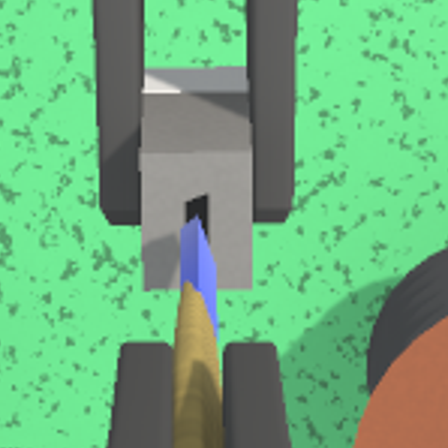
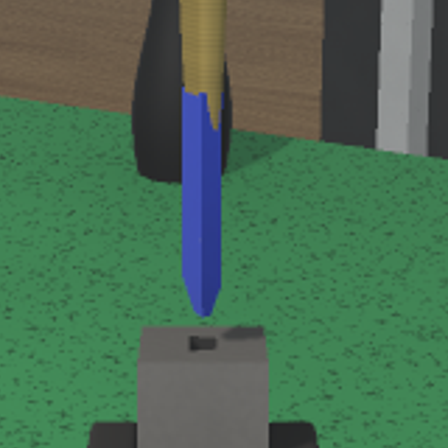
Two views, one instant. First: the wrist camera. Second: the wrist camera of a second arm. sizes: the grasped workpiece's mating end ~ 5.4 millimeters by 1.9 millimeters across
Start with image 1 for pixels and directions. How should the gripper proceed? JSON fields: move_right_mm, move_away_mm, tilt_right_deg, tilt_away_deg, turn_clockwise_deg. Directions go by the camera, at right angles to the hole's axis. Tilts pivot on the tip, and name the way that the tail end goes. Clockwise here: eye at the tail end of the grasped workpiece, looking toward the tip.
{"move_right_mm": 0.0, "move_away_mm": 0.0, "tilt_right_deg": 0, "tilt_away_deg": 0, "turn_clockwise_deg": 18}
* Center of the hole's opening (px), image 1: [196, 222]
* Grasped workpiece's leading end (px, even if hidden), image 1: [196, 232]
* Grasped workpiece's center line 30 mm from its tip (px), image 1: [198, 379]
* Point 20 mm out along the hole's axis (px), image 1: [197, 313]
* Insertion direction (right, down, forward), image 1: [0.03, -0.34, 0.94]
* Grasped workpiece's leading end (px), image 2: [203, 314]
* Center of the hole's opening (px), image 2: [202, 343]
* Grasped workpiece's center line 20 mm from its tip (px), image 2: [203, 68]
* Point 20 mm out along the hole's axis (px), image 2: [202, 98]
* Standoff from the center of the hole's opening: 2.4 mm
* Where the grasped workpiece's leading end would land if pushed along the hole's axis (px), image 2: [203, 343]
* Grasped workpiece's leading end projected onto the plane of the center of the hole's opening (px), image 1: [196, 222]
